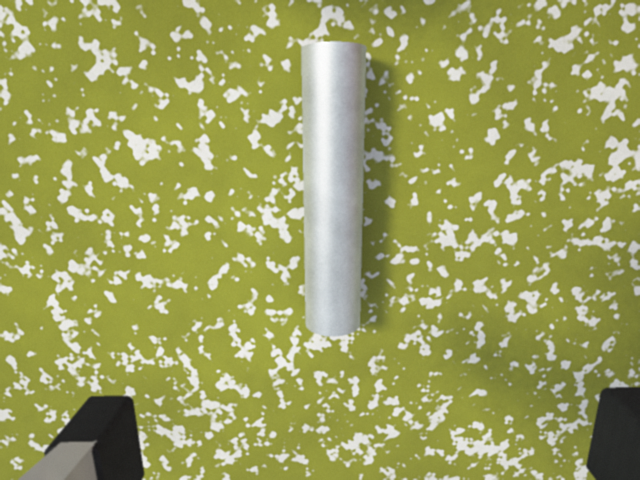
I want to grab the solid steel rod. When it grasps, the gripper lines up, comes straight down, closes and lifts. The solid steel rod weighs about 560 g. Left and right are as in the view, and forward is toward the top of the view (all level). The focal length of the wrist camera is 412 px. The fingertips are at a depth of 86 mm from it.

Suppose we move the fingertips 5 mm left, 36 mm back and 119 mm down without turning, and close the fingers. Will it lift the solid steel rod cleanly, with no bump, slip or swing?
No
